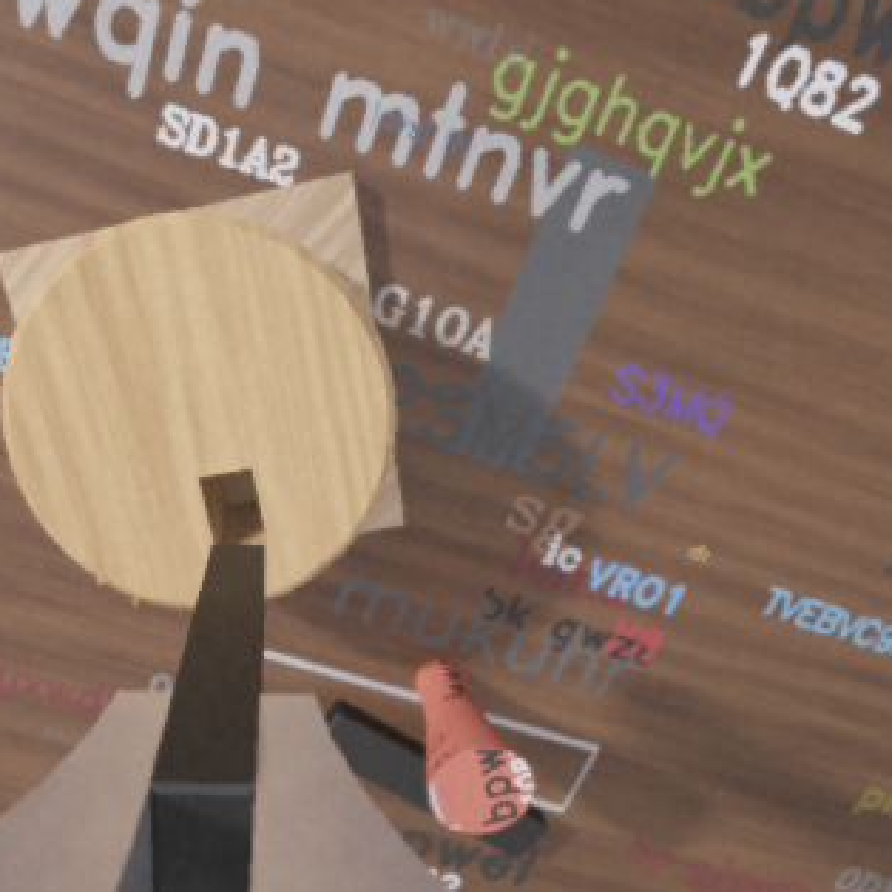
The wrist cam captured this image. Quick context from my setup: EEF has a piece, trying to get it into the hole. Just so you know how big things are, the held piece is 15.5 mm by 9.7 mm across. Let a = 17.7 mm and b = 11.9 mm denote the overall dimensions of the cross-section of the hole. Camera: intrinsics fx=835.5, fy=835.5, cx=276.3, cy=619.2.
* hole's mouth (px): (233,511)
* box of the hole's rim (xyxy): [197, 467, 268, 554]
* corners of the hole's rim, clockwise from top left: (197,478), (251,467), (268,543), (216,554)
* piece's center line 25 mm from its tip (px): (232,636)
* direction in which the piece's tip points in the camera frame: [0.00, -0.36, 0.93]
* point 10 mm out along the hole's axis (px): (231,525)
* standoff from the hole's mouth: 35.0 mm
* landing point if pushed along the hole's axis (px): (245,525)
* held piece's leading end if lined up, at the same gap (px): (224,568)
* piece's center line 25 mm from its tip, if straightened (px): (231,644)
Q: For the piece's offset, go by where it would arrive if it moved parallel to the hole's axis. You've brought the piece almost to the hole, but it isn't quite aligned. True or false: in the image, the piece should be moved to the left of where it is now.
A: True
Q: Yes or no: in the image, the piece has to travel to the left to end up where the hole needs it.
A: Yes
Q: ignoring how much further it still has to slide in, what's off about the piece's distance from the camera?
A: it's too far
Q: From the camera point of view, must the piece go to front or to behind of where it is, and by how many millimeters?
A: To front, 2.6 mm
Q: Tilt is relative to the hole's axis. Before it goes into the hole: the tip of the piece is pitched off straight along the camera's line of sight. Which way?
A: Away from the lens
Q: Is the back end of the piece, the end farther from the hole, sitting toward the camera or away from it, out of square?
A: Toward the camera
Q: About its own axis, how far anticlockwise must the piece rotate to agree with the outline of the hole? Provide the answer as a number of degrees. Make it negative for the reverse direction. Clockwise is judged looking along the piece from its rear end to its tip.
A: 13
